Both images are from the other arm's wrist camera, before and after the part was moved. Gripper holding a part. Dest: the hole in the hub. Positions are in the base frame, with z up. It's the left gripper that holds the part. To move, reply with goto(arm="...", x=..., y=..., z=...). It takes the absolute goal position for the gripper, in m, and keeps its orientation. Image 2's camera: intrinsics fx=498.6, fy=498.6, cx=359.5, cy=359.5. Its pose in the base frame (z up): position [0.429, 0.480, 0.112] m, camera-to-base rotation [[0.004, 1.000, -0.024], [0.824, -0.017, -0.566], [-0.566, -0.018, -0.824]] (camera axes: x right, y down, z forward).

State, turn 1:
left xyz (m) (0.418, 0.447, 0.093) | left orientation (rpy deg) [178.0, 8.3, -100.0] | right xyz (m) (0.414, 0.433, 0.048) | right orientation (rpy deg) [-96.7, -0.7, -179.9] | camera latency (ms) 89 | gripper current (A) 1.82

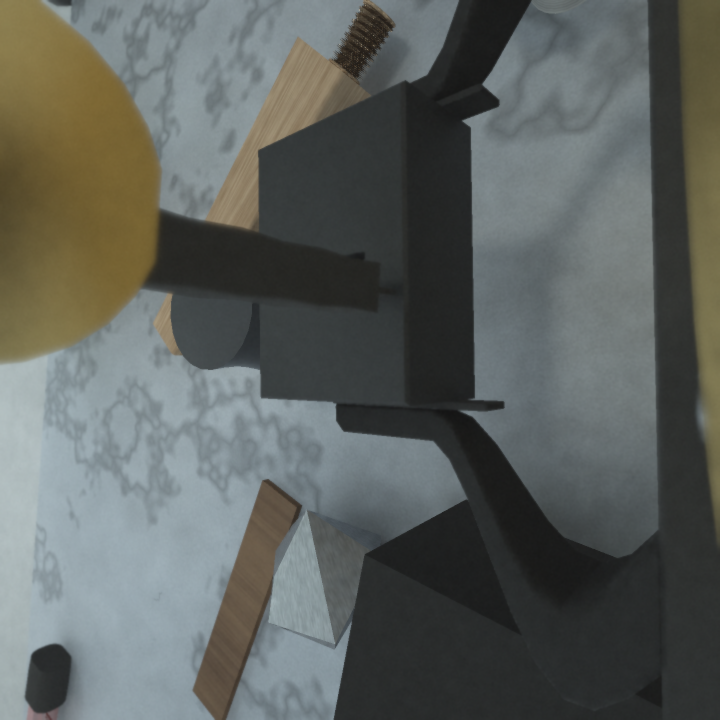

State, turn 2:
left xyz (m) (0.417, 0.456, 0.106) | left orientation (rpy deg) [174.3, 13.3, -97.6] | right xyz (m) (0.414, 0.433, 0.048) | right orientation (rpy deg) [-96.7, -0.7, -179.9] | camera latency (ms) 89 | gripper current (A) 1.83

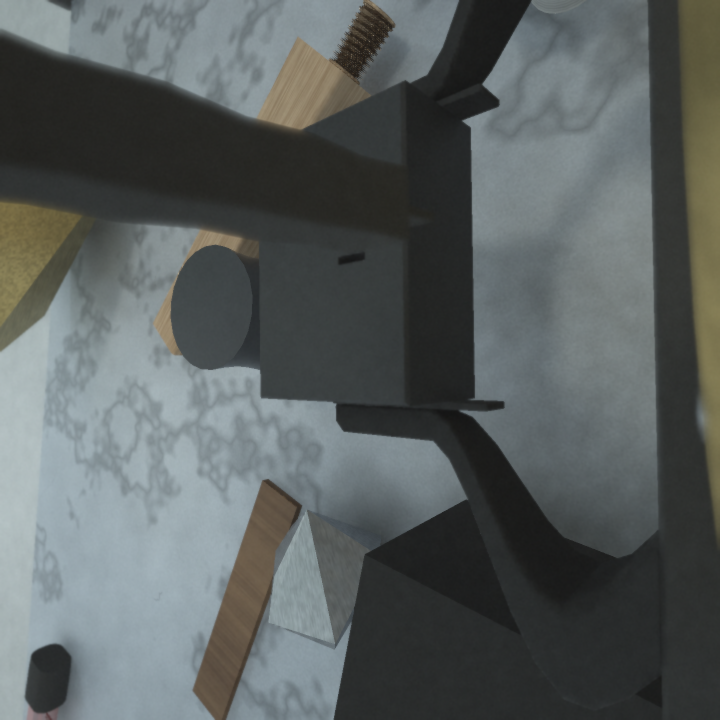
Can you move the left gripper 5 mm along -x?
goto(arm="left", x=0.412, y=0.456, z=0.106)
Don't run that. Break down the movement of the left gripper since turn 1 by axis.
(-0.001, 0.009, 0.013)
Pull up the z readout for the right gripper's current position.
0.048 m
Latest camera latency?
89 ms
